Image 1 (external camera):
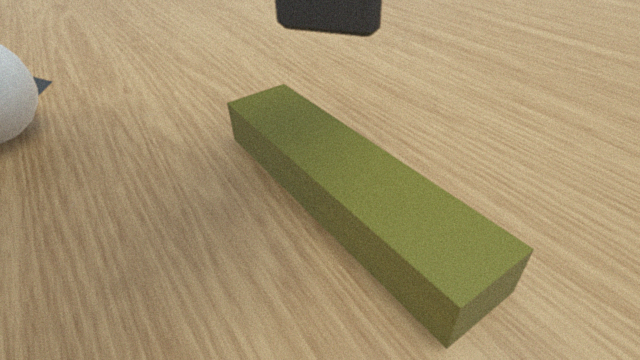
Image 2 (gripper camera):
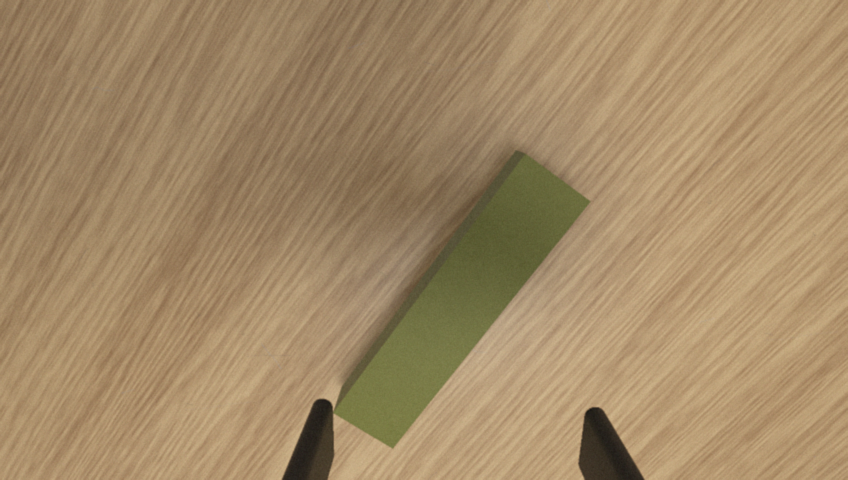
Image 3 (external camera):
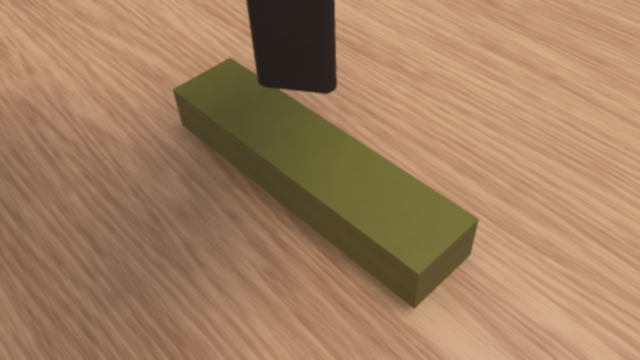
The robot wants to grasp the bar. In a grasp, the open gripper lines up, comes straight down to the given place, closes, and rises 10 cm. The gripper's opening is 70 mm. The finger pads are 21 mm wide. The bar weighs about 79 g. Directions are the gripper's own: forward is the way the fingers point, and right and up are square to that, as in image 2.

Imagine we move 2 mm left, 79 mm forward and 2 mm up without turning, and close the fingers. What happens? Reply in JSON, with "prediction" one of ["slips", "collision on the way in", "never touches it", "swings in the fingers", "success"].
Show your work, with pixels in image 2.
Open fingertips: (364, 311) and (520, 315)
Their height above the table: 3 mm
Way in: clear.
The fingers overlap it by 18 mm from their tips.
Width at the pads: 47 mm
Once gripped, the pads press on it about 10° from head-on.
Weight: about 79 g
Center of mass: (452, 304), 10 mm horizontally from the middle of where it's gripped
The pads can hold that.
Answer: {"prediction": "success"}

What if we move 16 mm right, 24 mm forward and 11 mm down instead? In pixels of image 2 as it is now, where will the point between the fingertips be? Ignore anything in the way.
(499, 416)

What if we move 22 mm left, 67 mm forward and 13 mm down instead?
(396, 356)

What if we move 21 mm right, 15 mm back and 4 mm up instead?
(544, 461)
